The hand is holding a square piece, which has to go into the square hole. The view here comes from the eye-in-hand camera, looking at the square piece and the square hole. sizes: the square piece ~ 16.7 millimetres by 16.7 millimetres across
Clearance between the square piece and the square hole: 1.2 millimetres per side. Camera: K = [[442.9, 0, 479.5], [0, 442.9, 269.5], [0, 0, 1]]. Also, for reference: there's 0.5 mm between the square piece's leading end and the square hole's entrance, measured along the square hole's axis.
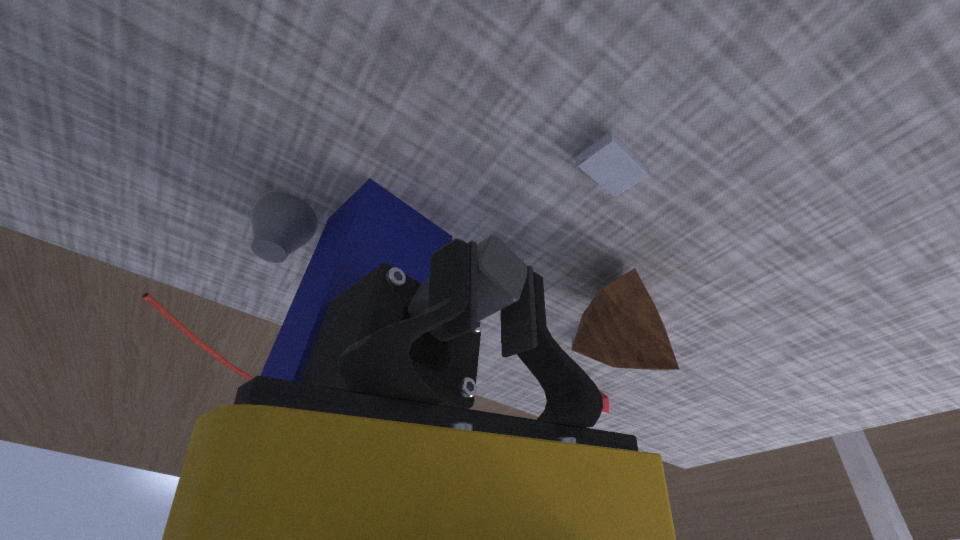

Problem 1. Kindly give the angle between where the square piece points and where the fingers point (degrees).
95
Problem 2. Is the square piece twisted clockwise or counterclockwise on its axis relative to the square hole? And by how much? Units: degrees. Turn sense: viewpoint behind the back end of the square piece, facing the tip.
16 deg clockwise
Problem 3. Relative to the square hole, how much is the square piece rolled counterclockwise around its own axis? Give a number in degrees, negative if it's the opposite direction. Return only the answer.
-16
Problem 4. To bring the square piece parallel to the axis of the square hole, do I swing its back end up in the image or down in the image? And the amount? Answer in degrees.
1 deg down
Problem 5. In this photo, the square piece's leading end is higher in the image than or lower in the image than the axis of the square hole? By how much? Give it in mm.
6 mm higher
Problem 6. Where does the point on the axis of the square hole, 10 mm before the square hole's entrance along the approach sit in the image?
[446, 325]
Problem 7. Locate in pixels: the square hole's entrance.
[426, 335]
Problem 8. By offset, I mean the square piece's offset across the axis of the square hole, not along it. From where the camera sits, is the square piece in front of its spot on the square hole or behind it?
behind
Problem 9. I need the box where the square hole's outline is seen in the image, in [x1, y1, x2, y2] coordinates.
[396, 297, 452, 374]
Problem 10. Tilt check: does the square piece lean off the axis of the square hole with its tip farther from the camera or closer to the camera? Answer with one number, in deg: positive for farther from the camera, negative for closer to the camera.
1
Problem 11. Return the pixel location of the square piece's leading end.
[432, 310]
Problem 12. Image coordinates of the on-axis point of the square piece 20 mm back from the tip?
[472, 286]
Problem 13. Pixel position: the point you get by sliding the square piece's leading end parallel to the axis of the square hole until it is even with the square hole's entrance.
[431, 311]
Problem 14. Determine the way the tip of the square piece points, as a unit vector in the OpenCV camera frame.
[-0.67, 0.43, 0.61]
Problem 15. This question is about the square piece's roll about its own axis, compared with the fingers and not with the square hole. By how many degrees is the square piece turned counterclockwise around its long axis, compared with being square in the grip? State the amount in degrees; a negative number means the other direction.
-27
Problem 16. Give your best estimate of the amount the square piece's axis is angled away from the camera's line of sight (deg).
44
